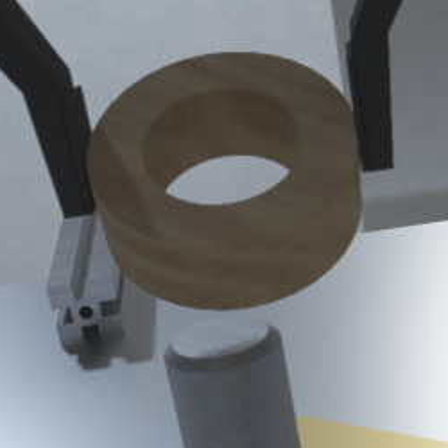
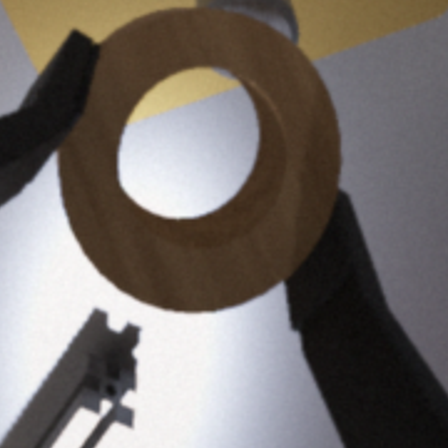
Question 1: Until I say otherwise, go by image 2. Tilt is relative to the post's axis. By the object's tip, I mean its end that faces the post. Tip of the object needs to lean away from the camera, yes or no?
No
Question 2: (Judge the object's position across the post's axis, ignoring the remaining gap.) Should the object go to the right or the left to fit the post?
It should go to the right.
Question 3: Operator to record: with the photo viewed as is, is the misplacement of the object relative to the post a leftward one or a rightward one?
Leftward
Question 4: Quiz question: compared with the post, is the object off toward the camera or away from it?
Away from it
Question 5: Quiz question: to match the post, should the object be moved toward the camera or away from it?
Toward it
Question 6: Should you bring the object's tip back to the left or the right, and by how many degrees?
The right, 13°
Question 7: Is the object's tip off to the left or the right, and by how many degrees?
The left, 13°
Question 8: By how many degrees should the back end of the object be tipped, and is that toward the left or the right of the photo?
13°, toward the left.
